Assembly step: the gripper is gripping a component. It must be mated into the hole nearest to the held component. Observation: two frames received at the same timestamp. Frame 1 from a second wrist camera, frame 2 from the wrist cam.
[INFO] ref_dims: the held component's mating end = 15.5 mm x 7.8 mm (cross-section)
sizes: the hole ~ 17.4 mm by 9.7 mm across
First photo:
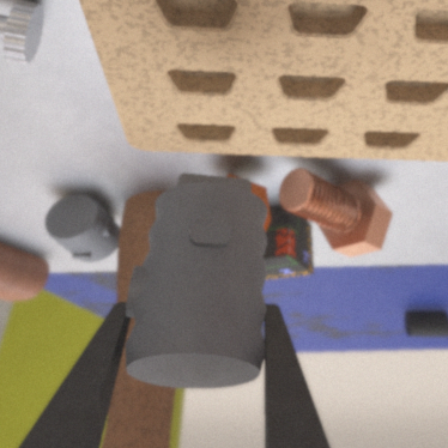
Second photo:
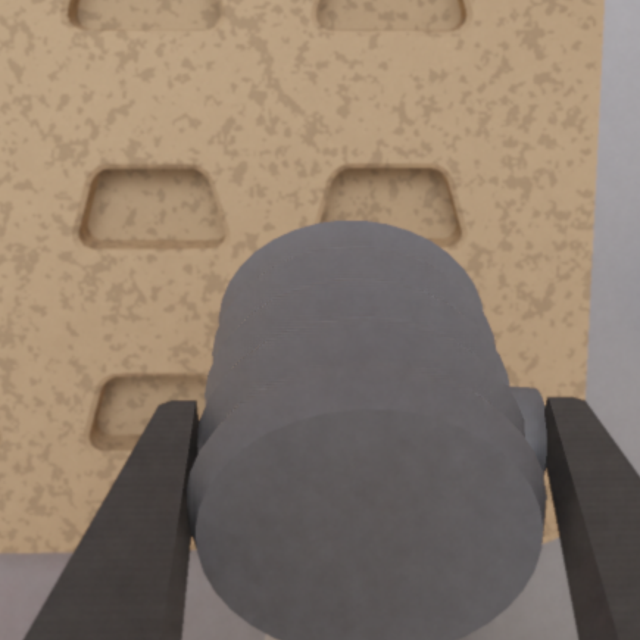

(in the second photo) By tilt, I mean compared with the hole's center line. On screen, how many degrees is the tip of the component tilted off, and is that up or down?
9°, up
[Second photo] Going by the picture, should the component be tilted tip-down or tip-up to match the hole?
tip-down
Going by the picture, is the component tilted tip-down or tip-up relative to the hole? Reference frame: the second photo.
tip-up
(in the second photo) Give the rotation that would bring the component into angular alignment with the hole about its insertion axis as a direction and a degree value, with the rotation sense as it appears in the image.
anticlockwise 5 deg
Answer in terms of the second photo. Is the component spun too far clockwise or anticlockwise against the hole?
clockwise
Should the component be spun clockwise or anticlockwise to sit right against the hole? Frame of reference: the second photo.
anticlockwise
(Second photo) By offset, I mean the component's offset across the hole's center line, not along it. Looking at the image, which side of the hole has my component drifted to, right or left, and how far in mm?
Left, 5.7 mm
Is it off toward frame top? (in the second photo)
No
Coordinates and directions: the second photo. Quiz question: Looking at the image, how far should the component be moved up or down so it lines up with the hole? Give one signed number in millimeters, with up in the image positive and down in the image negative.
+2.9 mm
